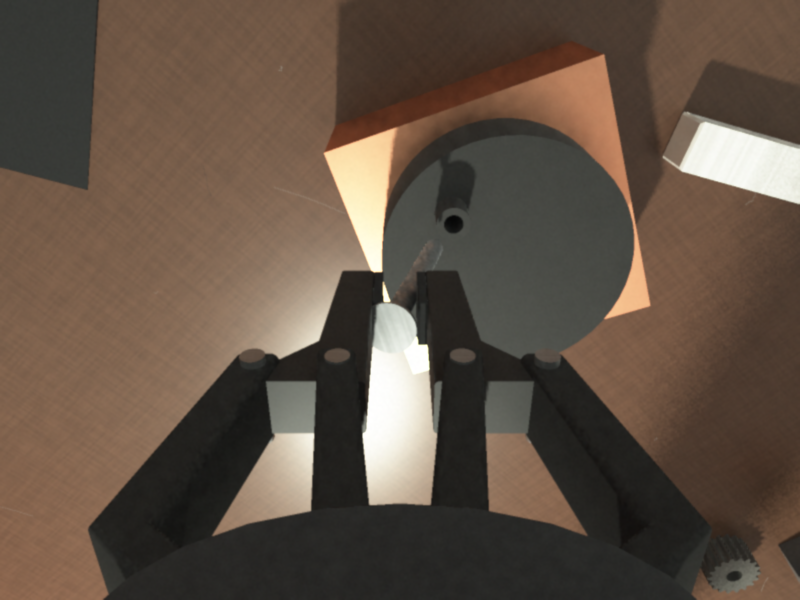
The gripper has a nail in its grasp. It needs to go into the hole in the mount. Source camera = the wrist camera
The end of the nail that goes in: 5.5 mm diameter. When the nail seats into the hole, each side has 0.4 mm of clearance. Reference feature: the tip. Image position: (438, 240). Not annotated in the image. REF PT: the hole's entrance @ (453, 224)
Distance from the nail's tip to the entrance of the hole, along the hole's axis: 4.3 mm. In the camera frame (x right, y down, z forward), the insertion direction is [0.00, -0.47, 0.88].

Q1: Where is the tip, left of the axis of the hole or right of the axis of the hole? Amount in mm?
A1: left, 5.6 mm
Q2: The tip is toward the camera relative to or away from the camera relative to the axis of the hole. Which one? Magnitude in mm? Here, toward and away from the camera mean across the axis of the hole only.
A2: away, 2.5 mm
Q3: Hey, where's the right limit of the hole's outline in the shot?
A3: (463, 222)
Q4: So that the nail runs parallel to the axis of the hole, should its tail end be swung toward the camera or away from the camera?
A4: away
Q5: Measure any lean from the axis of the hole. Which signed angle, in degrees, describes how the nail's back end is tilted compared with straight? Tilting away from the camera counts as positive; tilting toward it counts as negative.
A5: -7.3°
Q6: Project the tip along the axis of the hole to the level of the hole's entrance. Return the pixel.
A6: (437, 235)
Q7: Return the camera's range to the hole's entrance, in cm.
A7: 20.0 cm
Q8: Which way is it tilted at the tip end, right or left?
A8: right
